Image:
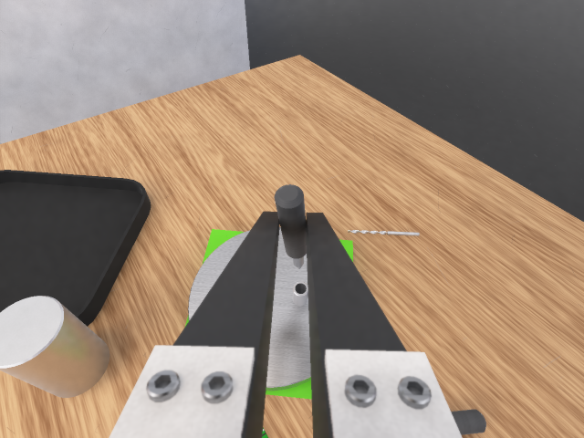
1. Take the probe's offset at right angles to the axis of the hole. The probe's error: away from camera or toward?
Away from the camera.
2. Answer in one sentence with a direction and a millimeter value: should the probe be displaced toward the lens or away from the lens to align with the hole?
It should be displaced 3 mm toward the lens.
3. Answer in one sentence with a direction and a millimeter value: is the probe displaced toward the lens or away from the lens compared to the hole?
It is displaced 3 mm away from the lens.
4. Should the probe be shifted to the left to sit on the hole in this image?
No
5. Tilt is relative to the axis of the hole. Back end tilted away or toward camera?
toward
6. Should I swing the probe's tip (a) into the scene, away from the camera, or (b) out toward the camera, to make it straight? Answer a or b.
b
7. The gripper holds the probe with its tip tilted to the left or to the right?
The tip is tilted to the right.
